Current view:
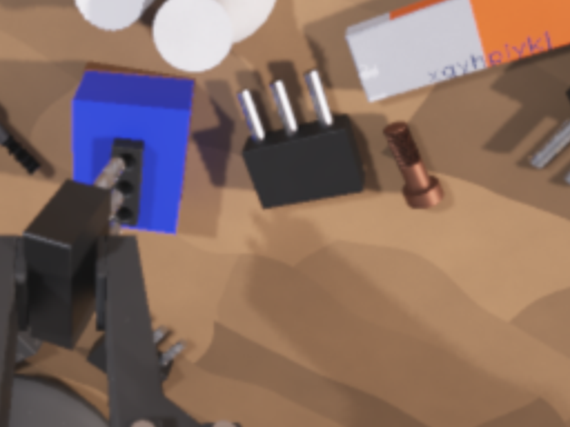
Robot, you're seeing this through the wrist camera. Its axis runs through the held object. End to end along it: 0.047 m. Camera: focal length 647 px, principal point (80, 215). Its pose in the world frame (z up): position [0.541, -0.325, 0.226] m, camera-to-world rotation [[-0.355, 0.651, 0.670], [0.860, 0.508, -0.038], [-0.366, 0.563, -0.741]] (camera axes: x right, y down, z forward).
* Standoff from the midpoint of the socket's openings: 36 mm
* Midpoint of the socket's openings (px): (124, 189)

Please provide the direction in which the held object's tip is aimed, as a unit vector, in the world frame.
[-0.02, 0.04, -1.00]

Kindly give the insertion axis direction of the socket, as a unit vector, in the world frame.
[0.07, -0.16, -0.98]

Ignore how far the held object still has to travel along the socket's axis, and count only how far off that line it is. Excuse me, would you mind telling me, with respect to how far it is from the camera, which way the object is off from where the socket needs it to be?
Too near the camera

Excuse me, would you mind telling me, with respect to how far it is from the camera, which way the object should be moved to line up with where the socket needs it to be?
Farther from the camera

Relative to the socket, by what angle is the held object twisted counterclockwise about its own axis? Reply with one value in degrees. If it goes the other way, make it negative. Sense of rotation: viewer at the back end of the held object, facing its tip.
0
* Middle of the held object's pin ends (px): (116, 197)

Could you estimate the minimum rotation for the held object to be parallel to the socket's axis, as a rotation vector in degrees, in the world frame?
[-12, -5, 0]
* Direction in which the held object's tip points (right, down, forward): [0.41, -0.56, 0.72]
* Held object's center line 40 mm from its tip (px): (60, 277)
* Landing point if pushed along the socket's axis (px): (131, 139)

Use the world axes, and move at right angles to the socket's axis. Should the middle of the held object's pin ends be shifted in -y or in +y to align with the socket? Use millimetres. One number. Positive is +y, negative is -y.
7
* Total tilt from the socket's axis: 13°
